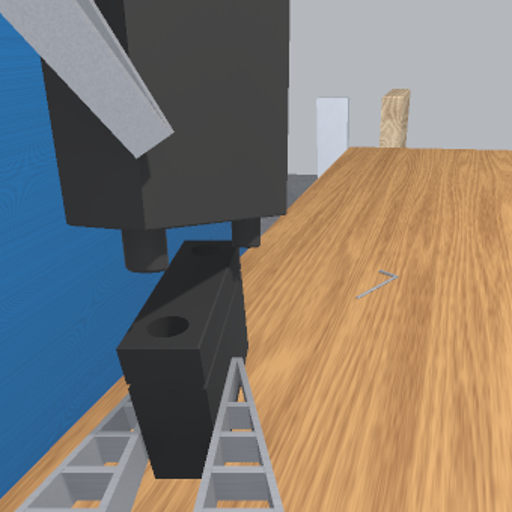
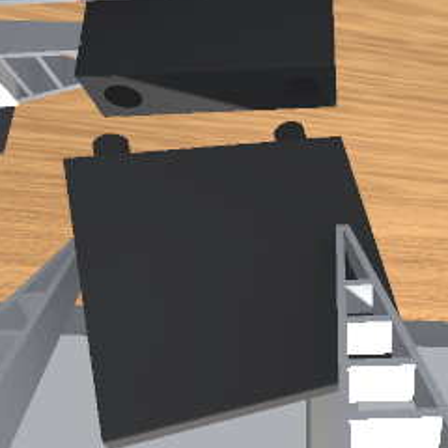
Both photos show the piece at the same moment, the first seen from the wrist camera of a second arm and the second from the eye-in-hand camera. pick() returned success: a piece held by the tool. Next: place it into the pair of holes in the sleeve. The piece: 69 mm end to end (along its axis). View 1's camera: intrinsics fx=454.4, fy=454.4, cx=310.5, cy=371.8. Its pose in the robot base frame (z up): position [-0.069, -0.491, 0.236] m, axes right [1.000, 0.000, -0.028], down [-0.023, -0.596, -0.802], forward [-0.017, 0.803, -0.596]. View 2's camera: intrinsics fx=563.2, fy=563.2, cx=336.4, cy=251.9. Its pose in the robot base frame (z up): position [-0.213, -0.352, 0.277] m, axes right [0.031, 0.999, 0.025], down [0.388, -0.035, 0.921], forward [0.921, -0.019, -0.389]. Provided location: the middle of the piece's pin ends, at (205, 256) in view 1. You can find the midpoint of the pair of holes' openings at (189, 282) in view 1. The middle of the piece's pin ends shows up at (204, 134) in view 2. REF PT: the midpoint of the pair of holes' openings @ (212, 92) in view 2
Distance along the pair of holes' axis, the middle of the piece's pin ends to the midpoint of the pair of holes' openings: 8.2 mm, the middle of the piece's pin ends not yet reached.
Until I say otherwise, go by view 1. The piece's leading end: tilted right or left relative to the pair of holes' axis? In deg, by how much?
Left, 5.6 degrees
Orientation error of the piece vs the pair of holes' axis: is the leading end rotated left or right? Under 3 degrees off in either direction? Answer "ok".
Left
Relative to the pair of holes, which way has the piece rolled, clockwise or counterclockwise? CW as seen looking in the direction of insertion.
Clockwise
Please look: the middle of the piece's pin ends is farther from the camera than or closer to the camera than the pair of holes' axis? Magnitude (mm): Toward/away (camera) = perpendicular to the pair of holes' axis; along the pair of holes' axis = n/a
Closer, 4.4 mm
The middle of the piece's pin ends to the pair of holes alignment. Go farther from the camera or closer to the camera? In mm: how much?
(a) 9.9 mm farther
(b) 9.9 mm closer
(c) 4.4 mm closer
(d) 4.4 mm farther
d
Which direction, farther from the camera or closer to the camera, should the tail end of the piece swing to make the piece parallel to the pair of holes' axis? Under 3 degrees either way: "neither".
Closer
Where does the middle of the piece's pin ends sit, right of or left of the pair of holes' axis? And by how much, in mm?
Right, 4.8 mm
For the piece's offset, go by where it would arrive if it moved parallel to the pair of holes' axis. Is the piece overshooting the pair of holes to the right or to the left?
right
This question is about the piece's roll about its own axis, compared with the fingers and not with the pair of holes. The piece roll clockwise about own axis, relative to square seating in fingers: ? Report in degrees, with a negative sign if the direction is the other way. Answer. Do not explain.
18.7
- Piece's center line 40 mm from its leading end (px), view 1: (196, 58)
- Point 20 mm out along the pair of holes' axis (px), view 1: (176, 201)
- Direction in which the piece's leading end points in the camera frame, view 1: [-0.04, 0.93, 0.38]
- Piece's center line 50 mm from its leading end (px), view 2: (248, 323)
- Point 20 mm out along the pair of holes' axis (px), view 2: (208, 163)
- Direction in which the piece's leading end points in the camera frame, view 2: [-0.27, -0.91, 0.32]
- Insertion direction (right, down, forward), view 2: [-0.03, -0.93, 0.36]
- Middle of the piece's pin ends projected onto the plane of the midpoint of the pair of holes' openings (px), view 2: (205, 107)
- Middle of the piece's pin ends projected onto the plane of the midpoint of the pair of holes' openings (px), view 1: (210, 287)
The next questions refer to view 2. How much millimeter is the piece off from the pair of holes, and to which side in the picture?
1.4 mm to the left
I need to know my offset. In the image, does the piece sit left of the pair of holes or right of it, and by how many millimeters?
Left of it, 1.4 mm
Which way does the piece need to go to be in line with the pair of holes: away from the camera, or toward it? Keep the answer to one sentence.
It needs to go toward the camera.
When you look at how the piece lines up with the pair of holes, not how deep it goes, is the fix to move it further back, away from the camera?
No
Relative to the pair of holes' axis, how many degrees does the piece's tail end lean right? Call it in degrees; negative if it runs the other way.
14.1
